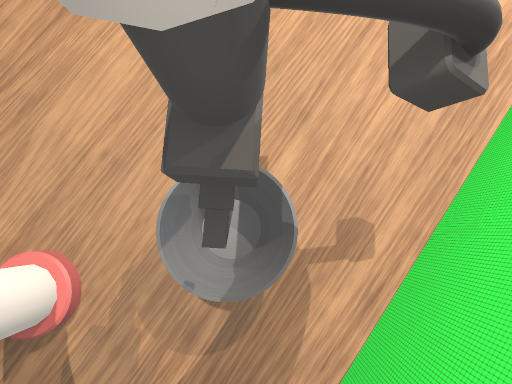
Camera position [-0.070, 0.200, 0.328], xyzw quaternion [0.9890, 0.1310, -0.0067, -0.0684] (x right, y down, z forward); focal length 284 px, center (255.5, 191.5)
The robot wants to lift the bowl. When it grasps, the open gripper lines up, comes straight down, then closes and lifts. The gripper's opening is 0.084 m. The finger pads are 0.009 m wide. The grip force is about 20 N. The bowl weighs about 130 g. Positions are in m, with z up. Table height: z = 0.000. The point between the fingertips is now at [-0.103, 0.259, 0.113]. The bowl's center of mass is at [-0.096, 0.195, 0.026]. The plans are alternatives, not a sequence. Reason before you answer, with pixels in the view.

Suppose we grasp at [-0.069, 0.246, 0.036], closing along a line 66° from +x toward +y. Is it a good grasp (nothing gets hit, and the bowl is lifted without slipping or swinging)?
Open fingertips: [240, 218] and [291, 157]
Their height above the table: 0.036 m
Way in: clear.
The fingers overlap it by 0.022 m from their tips.
Width at the pads: 0.015 m
Once gripped, the pads press on it about 15° from head-on.
Weight: about 130 g
Center of mass: [229, 228], 0.060 m horizontally from the middle of where it's gripped
That's more twist than the pads can resist.
Answer: No

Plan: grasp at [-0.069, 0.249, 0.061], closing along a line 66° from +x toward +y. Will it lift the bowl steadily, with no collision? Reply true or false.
Open fingertips: [240, 215] and [296, 148]
Their height above the table: 0.061 m
Way in: clear.
Between the pads: nothing. They close 0.003 m short of it.
Answer: false
